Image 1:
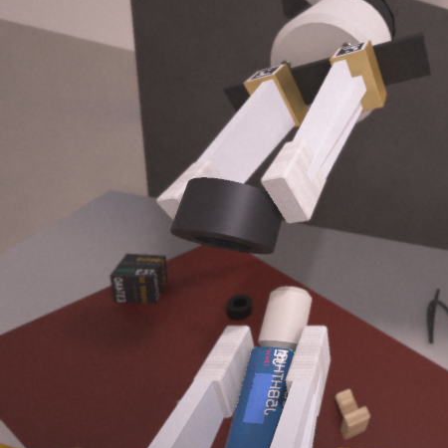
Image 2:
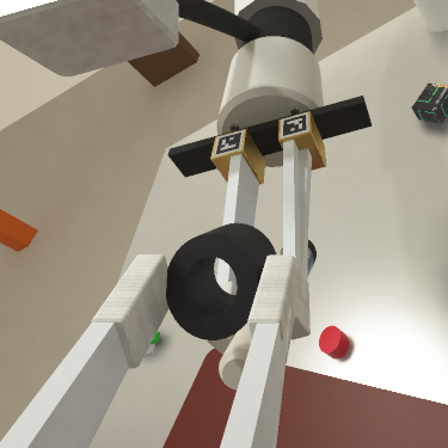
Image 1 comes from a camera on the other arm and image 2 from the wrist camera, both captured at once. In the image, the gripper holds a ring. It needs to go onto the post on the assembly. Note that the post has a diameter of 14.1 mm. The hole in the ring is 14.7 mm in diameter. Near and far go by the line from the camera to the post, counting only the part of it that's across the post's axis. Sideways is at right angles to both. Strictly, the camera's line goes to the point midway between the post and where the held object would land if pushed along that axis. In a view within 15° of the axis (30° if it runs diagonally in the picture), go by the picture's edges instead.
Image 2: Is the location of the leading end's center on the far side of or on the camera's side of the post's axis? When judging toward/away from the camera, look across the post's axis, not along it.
Camera's side

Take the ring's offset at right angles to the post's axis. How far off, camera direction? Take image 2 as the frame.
30.4 mm too close to the camera.

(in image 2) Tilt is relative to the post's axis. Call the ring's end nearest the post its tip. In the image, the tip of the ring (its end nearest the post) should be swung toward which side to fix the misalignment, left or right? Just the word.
left

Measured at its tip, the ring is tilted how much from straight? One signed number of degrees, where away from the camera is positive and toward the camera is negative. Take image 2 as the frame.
+5.0°
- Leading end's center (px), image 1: (224, 243)
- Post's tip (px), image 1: (292, 290)
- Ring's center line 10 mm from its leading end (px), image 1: (235, 209)
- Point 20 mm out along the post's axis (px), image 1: (304, 239)
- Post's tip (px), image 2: (238, 374)
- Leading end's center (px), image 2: (237, 268)
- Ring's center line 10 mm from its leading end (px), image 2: (218, 281)
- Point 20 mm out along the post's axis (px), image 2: (208, 435)
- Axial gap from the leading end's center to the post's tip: 2.8 mm
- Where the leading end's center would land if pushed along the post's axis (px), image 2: (240, 264)
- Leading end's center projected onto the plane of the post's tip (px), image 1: (221, 252)

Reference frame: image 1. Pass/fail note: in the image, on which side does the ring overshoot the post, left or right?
Left

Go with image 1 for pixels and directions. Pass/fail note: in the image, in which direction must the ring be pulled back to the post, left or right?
Right
